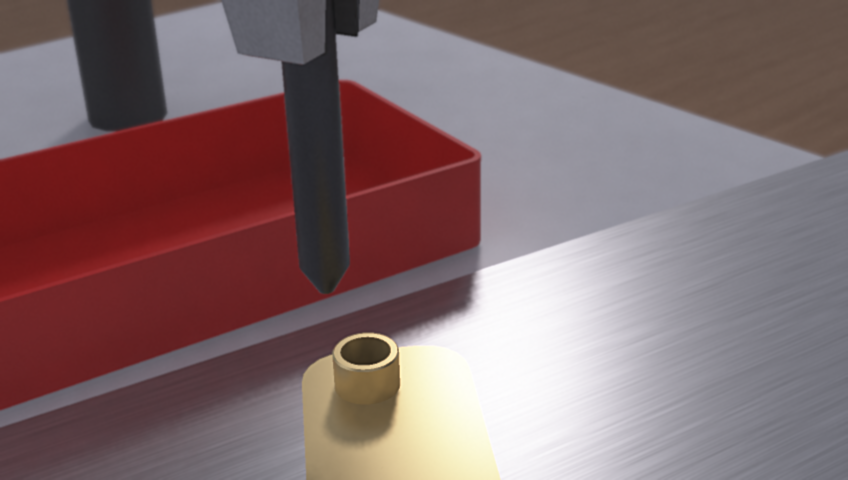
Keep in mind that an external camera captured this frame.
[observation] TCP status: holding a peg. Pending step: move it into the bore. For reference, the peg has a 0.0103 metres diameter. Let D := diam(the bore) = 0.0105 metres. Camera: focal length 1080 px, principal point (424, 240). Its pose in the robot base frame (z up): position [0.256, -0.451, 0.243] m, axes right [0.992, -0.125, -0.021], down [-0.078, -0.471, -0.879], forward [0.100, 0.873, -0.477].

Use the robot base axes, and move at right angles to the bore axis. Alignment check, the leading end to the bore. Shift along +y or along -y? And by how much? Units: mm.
-y, 5 mm
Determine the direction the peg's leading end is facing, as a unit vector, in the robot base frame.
[0.00, 0.00, -1.00]
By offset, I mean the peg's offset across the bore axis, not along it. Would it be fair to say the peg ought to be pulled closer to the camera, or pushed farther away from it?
pulled
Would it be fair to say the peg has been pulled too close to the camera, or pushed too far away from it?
pushed
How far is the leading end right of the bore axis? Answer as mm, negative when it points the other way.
-7
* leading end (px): (326, 290)
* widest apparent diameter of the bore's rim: 51 px
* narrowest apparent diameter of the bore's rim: 29 px
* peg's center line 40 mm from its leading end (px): (312, 105)
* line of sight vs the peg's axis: 59°
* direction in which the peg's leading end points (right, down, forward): [0.02, 0.88, 0.48]
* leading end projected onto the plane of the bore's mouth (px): (330, 341)
